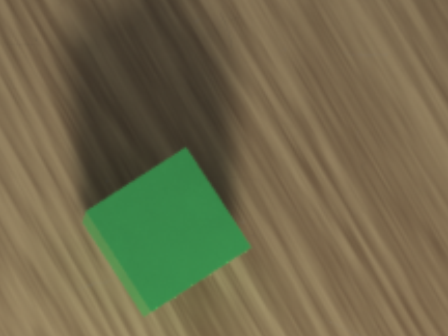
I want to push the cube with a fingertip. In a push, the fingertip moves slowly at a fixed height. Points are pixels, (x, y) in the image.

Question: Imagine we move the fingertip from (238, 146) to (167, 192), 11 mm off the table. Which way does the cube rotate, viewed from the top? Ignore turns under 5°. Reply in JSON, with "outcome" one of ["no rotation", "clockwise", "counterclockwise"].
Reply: {"outcome": "counterclockwise"}
